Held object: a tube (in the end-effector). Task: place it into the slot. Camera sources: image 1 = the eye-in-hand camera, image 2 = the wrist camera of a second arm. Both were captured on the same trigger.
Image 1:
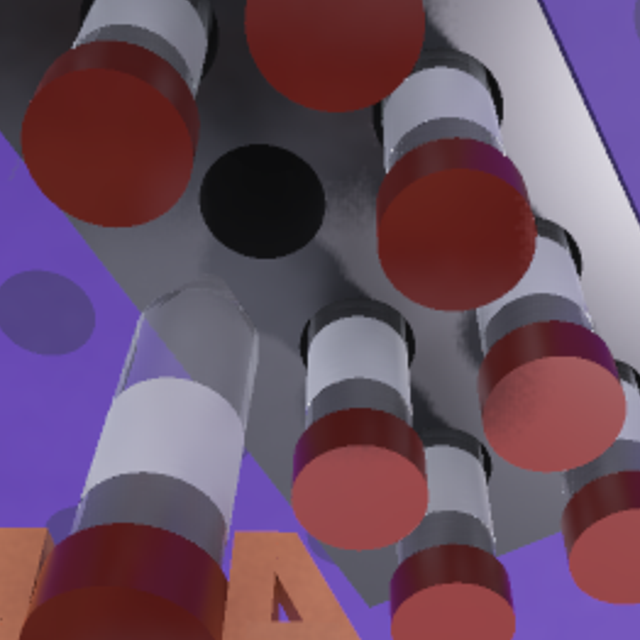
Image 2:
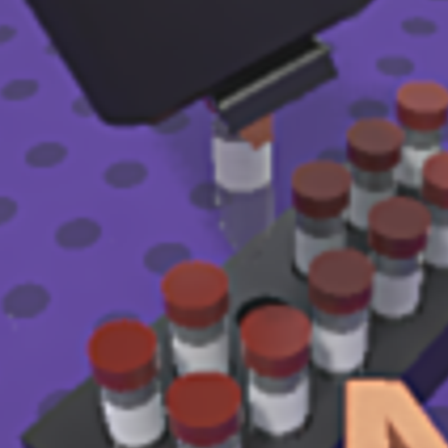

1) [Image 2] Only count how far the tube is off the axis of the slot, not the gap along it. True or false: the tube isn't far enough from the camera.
False
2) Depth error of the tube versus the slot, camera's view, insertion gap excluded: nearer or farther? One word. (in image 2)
farther
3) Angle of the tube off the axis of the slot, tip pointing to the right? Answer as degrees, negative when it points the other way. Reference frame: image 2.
1
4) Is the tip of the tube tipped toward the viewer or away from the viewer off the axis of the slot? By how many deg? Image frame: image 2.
Toward, 2°
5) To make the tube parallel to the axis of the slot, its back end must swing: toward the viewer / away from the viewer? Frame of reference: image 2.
Toward
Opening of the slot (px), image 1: (262, 203)
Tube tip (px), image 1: (211, 285)
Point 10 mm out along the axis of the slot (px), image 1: (258, 245)
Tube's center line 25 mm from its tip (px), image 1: (177, 427)
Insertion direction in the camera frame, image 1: [-0.03, -0.62, 0.78]
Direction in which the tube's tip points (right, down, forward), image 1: [0.01, -0.62, 0.78]
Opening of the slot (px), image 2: (264, 316)
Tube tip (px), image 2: (249, 260)
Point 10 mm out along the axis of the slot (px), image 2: (263, 288)
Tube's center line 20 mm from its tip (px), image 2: (244, 195)
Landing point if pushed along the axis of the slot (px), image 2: (251, 306)
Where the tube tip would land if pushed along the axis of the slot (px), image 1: (223, 215)
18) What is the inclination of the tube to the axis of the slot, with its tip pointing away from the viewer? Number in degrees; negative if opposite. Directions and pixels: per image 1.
-1
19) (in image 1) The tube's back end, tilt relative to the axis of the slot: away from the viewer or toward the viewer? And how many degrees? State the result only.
Away, 1°
